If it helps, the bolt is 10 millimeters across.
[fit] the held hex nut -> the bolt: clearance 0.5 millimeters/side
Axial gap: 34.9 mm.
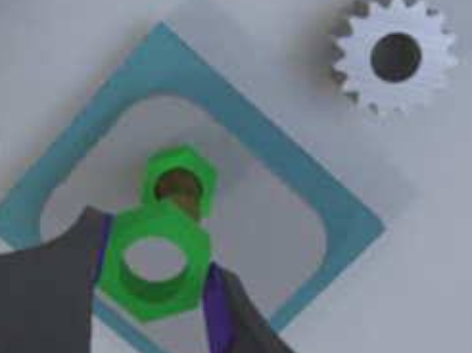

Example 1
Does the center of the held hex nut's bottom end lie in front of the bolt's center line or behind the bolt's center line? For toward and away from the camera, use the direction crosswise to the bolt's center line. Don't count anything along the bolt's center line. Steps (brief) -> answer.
Leading end at (156, 250), bolt at (176, 216)
Gap along the axis ≈ 34.9 mm
Pushed straight on, it lands at (163, 188)
Its miss has a component of 27.3 px toward the viewer
Scale that way ≈ 4.64 px/mm
Offset = 27.3 / 4.64 = 5.9 mm
Answer: in front

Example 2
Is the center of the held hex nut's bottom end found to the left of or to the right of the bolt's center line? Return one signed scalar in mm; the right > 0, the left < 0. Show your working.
Leading end at (156, 250), bolt at (176, 216)
Gap along the axis ≈ 34.9 mm
Pushed straight on, it lands at (163, 188)
Its miss has a component of 15.9 px to the left
Scale that way ≈ 4.87 px/mm
Offset = 15.9 / 4.87 = 3.3 mm
Answer: -3.3
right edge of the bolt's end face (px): (200, 218)
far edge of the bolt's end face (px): (175, 238)
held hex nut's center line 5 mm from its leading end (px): (154, 261)
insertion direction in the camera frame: [0.04, -0.26, 0.97]
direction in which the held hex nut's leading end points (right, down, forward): [0.04, -0.26, 0.97]
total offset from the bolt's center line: 6.7 mm
